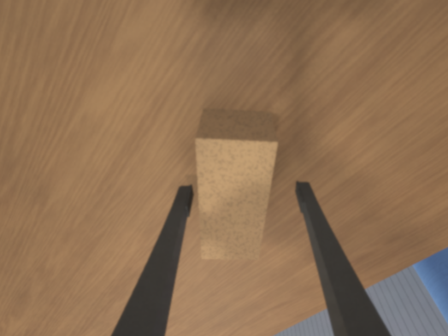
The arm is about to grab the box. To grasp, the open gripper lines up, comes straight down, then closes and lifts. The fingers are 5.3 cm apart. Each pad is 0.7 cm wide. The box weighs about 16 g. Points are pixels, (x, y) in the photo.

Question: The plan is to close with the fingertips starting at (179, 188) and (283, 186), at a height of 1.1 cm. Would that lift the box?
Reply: Yes
